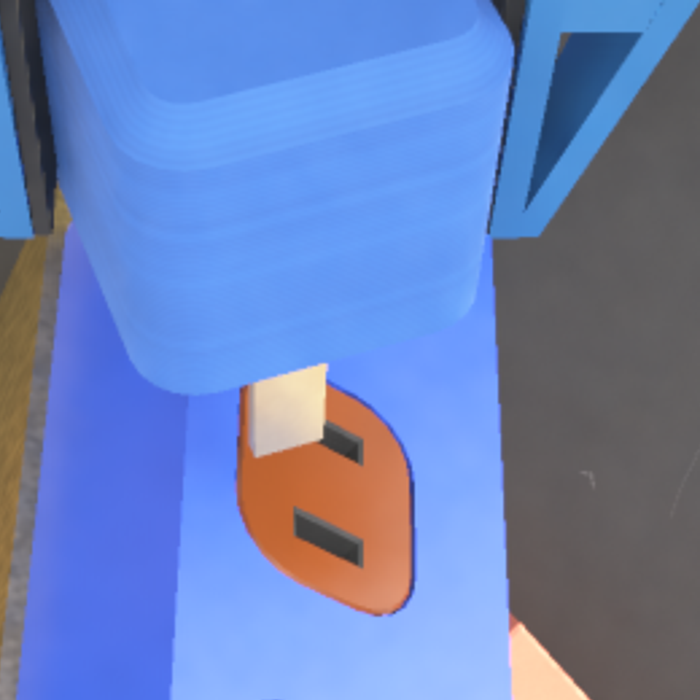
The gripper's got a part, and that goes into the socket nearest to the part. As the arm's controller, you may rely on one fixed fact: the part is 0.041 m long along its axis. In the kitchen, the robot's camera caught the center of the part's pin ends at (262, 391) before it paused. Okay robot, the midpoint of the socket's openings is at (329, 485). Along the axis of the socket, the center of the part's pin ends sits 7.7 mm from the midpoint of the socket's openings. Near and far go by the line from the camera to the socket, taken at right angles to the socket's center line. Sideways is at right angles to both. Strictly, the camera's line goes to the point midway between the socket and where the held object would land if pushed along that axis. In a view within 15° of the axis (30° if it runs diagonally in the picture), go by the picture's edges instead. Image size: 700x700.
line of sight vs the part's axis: 42°
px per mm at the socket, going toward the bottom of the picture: 10.4
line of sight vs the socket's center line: 53°
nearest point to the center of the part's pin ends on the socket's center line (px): (378, 440)
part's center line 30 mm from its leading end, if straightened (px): (488, 152)
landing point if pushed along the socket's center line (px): (215, 441)
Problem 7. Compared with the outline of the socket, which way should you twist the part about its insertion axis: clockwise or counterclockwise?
Twist it clockwise.
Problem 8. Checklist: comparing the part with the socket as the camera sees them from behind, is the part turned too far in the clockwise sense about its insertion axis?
No
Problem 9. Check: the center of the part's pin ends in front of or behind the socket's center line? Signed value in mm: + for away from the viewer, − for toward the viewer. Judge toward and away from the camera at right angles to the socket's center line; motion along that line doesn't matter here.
-8.3
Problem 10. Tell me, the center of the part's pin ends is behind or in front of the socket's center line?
in front
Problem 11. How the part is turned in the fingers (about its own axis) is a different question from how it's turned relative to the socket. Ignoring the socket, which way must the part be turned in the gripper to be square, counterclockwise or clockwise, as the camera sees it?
It must be turned clockwise in the gripper.
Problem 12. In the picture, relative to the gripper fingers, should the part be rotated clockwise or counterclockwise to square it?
It should be rotated clockwise.
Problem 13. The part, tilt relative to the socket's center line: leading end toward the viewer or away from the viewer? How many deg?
away, 22°
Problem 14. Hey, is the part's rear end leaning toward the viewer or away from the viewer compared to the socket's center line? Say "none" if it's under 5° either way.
toward
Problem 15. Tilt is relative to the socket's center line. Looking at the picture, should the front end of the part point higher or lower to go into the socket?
higher
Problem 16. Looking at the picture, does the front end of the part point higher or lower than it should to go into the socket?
lower
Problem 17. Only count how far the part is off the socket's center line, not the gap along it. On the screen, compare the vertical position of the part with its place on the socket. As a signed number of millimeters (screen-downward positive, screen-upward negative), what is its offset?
-10.4 mm
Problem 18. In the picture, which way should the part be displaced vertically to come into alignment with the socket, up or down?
Down
